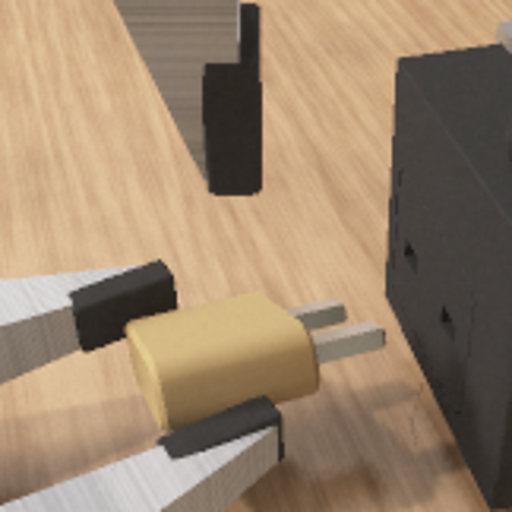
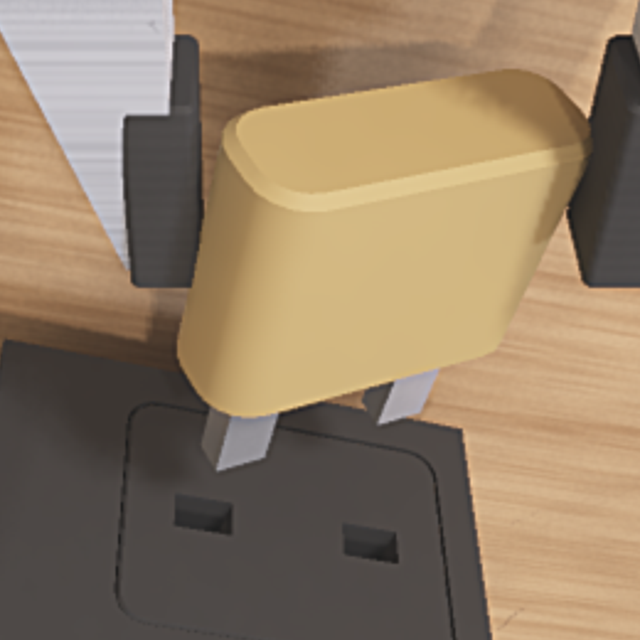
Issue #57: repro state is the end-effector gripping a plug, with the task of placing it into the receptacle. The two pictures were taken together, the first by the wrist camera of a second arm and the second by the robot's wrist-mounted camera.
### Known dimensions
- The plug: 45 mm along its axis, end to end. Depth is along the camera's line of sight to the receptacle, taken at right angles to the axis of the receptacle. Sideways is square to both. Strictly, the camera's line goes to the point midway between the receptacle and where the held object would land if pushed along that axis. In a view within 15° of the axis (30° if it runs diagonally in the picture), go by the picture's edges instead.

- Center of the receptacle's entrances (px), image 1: (428, 289)
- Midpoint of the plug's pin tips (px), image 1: (359, 321)
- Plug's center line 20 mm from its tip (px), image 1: (265, 344)
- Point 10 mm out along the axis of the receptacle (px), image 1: (381, 298)
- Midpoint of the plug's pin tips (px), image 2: (312, 431)
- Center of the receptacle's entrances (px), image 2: (288, 529)
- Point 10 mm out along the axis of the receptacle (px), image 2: (313, 481)
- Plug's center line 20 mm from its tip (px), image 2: (354, 313)
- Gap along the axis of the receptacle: 15 mm
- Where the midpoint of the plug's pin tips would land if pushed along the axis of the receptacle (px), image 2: (276, 504)
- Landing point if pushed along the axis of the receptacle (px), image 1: (430, 308)

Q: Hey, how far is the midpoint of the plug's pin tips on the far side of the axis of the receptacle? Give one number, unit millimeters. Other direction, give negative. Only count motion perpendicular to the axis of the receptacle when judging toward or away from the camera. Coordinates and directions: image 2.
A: 3

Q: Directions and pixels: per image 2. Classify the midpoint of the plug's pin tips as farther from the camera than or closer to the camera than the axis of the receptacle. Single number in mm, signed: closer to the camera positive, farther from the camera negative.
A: -3

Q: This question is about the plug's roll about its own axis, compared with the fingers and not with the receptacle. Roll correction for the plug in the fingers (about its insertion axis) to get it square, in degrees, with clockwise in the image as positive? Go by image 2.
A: 27°

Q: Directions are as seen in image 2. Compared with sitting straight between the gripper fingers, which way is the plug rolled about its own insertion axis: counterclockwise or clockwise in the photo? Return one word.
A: counterclockwise

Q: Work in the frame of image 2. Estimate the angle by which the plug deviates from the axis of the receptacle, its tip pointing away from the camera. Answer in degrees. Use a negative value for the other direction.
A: 3

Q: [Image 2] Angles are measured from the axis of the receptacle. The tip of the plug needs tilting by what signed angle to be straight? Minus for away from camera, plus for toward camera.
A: +3°

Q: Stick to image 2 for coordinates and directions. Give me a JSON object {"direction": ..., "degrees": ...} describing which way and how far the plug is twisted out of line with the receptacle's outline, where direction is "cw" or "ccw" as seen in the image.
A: {"direction": "ccw", "degrees": 27}

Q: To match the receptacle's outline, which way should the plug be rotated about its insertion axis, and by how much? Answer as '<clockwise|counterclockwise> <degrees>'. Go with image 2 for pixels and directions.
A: clockwise 27

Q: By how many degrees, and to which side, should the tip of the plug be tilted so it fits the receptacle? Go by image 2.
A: 5° to the left

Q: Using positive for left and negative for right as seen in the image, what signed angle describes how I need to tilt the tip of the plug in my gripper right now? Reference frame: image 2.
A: 5°

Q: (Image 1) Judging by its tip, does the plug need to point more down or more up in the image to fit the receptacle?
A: down

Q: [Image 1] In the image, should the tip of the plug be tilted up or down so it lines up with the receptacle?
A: down
